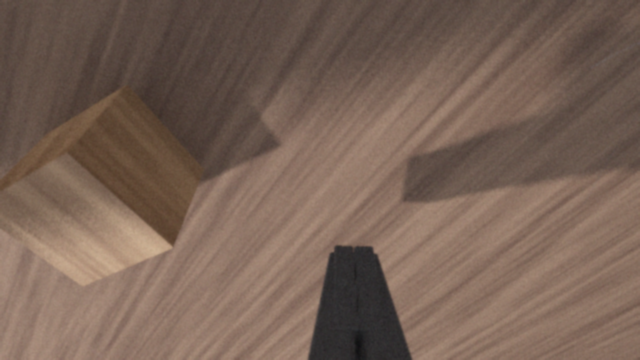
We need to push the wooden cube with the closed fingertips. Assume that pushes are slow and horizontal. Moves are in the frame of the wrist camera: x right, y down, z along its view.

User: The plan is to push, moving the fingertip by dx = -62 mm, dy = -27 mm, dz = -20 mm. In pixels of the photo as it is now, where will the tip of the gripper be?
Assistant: (95, 170)

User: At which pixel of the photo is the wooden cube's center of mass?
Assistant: (104, 186)

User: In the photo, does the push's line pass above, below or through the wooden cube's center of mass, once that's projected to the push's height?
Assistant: Above it

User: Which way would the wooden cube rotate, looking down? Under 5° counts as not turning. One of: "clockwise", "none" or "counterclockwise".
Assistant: counterclockwise

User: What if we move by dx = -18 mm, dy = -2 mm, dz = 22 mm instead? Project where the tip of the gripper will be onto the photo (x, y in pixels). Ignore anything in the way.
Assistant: (294, 248)

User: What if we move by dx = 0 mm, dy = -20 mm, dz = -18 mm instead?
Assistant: (357, 199)
